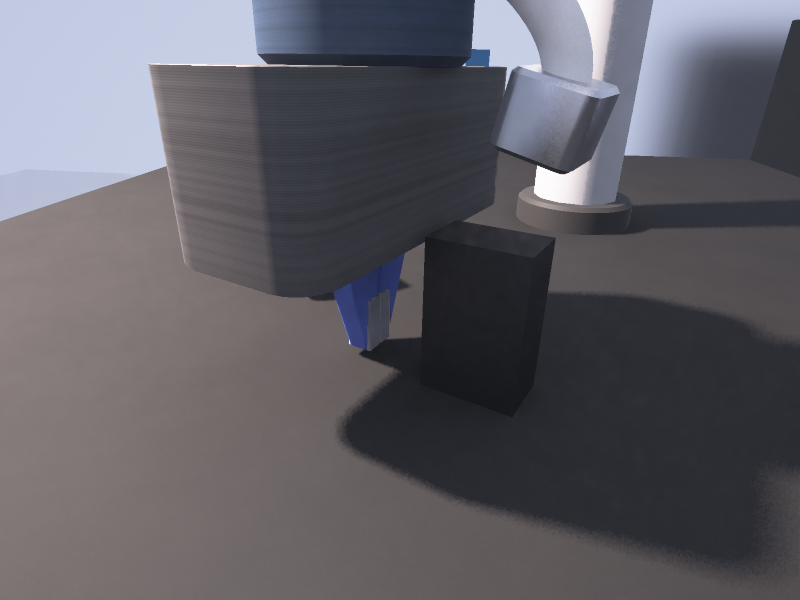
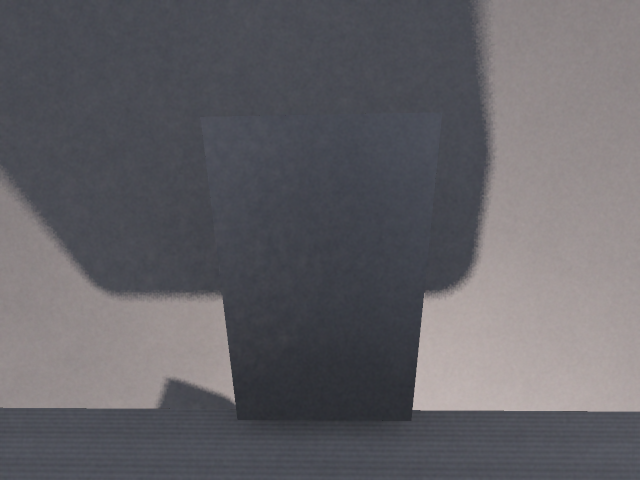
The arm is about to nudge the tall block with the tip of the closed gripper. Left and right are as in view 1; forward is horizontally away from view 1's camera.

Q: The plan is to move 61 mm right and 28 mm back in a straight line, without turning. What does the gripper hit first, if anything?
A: The tall block
